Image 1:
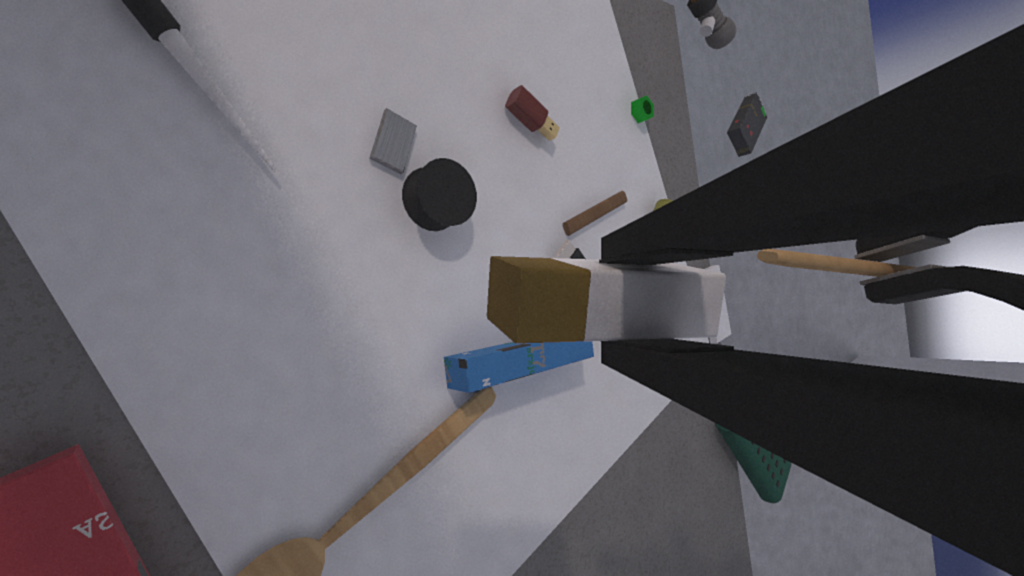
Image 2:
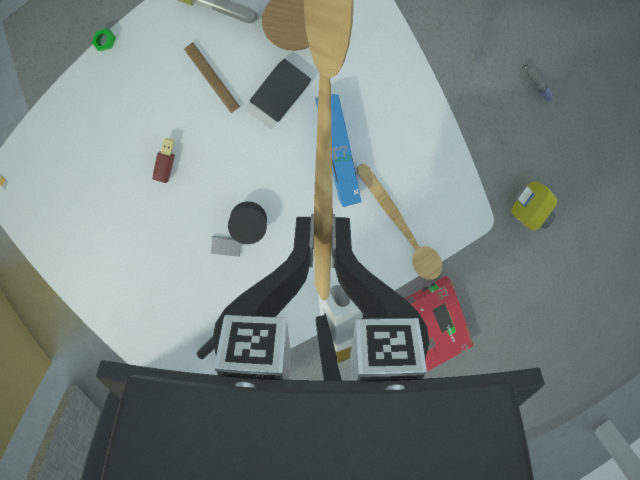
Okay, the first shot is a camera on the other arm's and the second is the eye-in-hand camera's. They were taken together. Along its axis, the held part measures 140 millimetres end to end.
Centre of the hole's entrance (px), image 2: (339, 295)
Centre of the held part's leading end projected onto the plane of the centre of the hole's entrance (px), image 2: (323, 314)

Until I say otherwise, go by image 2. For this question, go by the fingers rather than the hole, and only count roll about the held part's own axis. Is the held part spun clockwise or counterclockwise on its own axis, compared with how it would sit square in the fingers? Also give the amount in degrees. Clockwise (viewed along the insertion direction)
24.2 deg counterclockwise
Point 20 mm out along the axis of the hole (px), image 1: (749, 297)
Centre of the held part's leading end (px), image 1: (767, 256)
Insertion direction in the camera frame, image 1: [-0.94, -0.01, -0.33]
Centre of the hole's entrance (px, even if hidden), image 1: (690, 297)
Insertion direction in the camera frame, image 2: [0.05, 0.71, 0.70]
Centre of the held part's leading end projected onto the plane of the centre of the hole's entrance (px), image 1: (716, 253)
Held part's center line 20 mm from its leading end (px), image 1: (824, 262)
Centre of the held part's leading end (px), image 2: (321, 295)
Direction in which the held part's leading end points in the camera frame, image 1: [-0.94, -0.07, -0.32]
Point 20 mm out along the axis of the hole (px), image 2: (339, 270)

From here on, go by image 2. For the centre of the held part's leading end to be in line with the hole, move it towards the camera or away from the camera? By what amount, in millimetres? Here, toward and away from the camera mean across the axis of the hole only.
10.9 mm away

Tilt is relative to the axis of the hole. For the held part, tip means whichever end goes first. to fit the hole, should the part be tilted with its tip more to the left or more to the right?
right

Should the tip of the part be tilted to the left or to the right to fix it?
The tip should be tilted to the right.

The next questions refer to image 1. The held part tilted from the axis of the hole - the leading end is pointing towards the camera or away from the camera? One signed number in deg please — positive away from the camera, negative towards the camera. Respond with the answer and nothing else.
0.7

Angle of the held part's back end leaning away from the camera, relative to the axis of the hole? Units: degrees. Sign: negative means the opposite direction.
-0.7

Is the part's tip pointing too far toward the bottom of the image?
No

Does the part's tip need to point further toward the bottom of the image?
Yes
